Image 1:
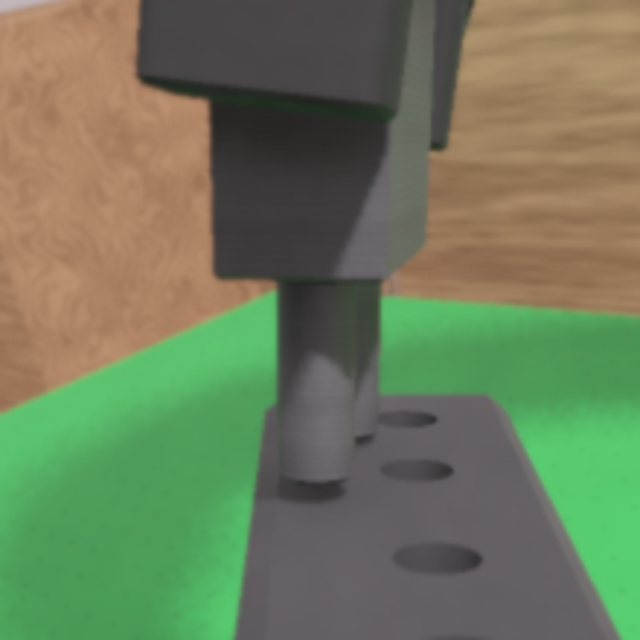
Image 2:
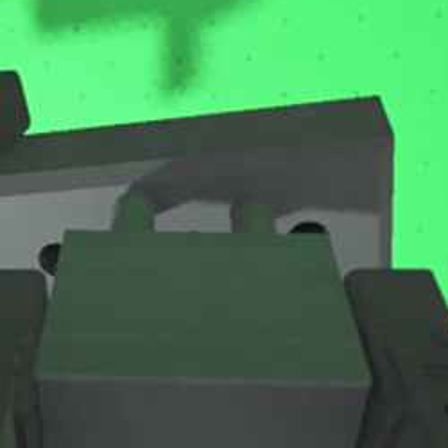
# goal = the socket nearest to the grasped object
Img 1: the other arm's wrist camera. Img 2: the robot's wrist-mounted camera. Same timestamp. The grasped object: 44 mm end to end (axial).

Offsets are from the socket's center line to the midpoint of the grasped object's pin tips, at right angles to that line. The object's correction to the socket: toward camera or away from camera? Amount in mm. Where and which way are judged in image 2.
Away from camera, 6.4 mm.
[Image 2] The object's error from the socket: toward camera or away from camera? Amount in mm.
Toward camera, 6.4 mm.
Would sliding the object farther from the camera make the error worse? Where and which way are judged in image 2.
No
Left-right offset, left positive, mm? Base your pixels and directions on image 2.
8.8 mm
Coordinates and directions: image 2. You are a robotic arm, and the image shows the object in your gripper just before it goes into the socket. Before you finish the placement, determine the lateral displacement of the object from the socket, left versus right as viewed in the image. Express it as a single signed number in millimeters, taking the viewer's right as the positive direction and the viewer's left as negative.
-8.8 mm
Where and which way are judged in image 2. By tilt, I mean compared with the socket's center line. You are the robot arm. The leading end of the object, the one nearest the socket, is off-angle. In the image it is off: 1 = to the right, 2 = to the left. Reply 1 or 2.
2
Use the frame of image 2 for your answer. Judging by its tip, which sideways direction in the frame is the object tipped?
Left
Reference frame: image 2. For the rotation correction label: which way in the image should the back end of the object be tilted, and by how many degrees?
Left, 4°
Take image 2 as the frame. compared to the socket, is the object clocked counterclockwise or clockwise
clockwise
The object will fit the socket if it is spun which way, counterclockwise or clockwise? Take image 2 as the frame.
counterclockwise
